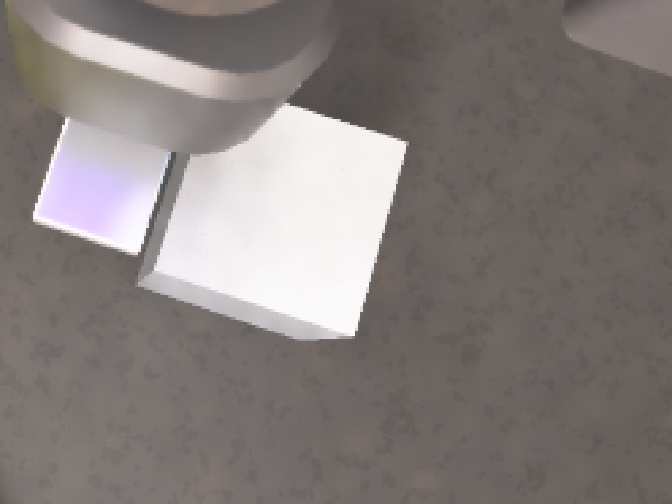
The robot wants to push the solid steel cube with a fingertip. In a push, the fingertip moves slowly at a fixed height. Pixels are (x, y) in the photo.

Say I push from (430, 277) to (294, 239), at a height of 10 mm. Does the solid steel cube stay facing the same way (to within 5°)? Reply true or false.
true
